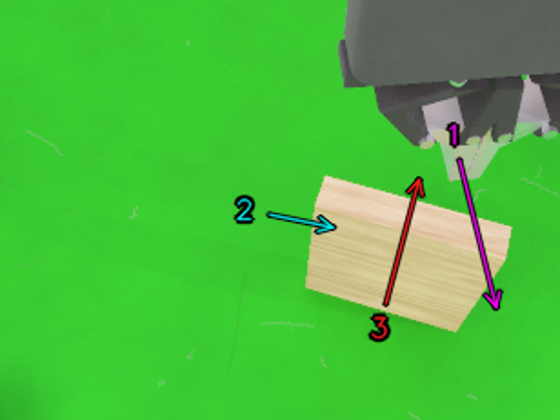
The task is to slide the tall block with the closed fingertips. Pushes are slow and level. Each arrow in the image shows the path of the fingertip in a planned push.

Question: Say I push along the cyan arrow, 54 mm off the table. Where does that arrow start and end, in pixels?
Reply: From [269, 214] to [332, 227]

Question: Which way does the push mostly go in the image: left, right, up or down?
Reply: right

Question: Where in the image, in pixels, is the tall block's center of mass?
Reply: [396, 260]

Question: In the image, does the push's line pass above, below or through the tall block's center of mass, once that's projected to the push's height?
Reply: Through it

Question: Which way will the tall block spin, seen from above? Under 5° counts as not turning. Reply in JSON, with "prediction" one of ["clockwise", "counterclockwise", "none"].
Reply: {"prediction": "none"}
